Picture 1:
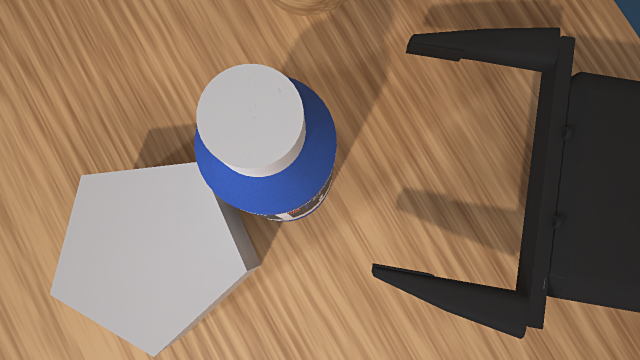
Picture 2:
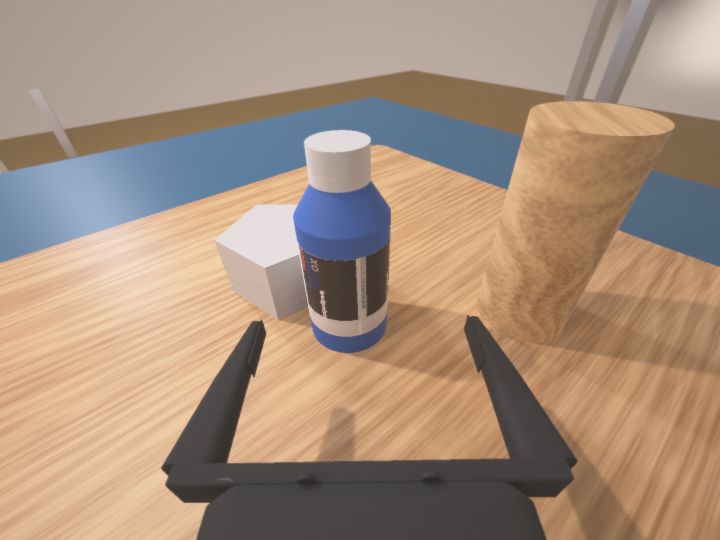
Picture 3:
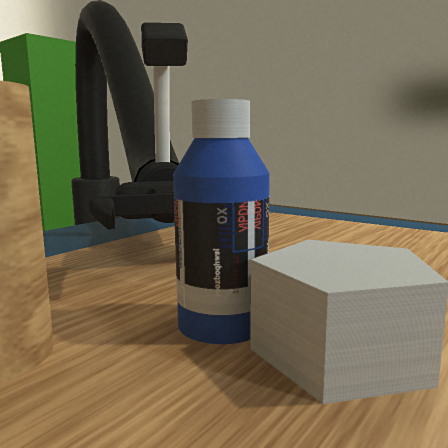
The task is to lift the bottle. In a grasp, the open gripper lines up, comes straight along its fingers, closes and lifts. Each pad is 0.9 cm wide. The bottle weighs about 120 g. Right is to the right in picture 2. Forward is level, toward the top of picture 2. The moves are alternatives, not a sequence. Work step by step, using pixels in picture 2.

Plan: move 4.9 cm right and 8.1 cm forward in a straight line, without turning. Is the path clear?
Path of the gripper's tip: (364, 324) to (441, 224)
Height above the table: 4.9 cm to 4.9 cm
After 3.4 cm, a finger hits the bottle at (312, 288).
Answer: No

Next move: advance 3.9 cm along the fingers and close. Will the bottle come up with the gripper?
Open fingertips: (280, 270) and (446, 266)
Their height above the table: 4.9 cm
Way in: clear.
The fingers overlap it by 1.7 cm from their tips.
Width at the pads: 4.4 cm
Once gripped, the pads press on it about 25° from head-on.
Weight: about 120 g
Center of mass: (345, 261)
The pads can hold that.
Answer: Yes

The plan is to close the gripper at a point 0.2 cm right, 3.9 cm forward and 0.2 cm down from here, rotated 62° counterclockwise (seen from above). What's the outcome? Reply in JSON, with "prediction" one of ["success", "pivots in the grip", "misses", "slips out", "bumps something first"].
Open fingertips: (324, 328) and (399, 231)
Their height above the table: 4.7 cm
Way in: a finger hits the cylinder at (593, 271).
Answer: {"prediction": "bumps something first"}

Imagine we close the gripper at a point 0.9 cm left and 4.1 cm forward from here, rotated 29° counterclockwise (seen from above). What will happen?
Open fingertips: (267, 295) and (414, 242)
Their height above the table: 4.9 cm
Way in: clear.
The fingers overlap it by 1.9 cm from their tips.
Width at the pads: 4.6 cm
Once gripped, the pads press on it about 10° from head-on.
Weight: about 120 g
Center of mass: (345, 261)
The pads can hold that.
Answer: It's held firmly, and lifts cleanly.
